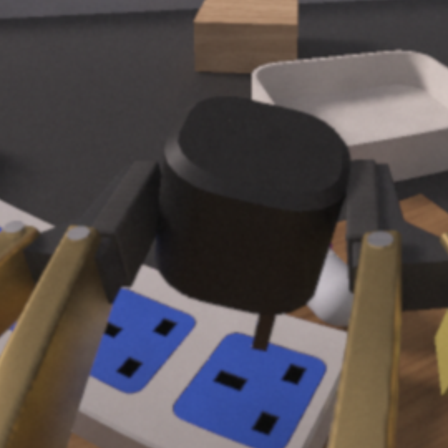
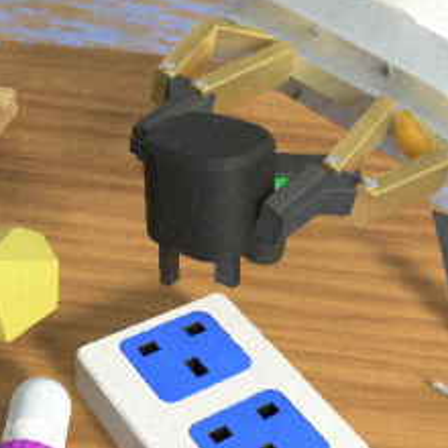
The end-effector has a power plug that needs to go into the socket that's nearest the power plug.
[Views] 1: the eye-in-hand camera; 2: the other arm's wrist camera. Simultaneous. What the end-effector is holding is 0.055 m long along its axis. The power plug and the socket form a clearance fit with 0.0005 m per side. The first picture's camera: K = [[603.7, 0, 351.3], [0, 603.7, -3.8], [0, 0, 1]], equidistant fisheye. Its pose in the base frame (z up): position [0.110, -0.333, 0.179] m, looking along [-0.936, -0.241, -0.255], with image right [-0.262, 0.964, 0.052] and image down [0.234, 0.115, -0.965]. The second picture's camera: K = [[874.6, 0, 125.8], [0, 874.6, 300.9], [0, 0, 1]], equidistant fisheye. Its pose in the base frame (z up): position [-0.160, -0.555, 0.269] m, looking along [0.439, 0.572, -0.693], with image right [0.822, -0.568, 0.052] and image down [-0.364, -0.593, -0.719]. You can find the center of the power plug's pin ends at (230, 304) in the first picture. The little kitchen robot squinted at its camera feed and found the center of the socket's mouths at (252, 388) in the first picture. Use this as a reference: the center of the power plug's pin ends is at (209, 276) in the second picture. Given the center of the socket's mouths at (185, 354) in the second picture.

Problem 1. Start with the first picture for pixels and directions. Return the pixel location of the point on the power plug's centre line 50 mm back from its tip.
(259, 158)

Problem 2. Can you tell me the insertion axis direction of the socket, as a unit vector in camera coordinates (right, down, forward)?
[-0.05, 0.97, 0.26]

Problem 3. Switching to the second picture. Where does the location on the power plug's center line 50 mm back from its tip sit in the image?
(209, 148)

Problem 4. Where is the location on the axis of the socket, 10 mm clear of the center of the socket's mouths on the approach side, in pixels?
(188, 336)

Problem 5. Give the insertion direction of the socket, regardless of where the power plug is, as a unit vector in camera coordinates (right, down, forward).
[-0.05, 0.72, 0.69]

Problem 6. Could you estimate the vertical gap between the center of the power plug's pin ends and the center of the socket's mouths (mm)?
40.9 mm

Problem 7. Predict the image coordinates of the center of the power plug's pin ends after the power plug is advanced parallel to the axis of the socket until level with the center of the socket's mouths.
(197, 354)

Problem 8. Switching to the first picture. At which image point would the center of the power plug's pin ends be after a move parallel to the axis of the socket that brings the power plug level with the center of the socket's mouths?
(239, 394)

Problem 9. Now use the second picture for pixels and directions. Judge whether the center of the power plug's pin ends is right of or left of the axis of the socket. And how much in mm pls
right, 4.6 mm

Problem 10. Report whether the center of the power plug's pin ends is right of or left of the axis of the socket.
right

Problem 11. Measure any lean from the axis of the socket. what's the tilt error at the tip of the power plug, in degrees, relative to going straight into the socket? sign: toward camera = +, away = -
+9°

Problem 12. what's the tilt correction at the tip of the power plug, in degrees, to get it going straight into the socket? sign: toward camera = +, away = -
-9°

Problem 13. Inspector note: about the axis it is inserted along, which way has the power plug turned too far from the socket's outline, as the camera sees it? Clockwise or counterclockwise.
counterclockwise

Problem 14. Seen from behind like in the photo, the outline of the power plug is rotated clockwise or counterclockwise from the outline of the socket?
counterclockwise
